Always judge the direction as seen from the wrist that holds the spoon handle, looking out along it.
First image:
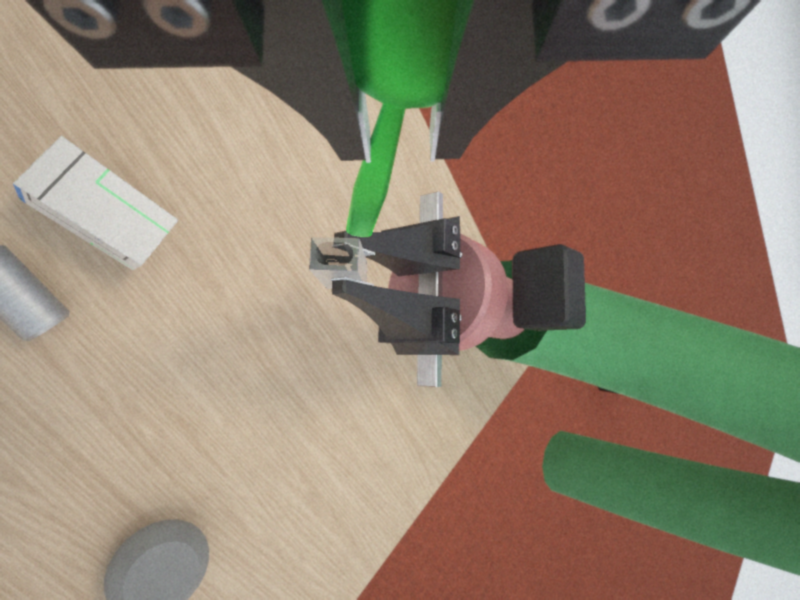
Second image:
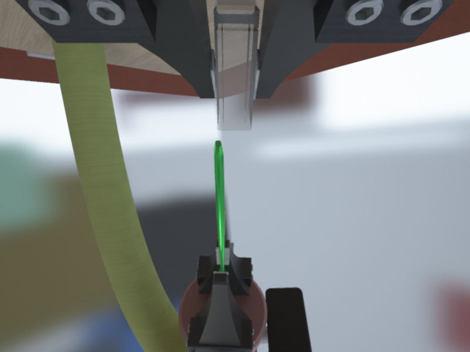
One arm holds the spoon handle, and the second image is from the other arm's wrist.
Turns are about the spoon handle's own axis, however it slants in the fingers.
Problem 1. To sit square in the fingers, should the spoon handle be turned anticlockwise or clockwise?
anticlockwise
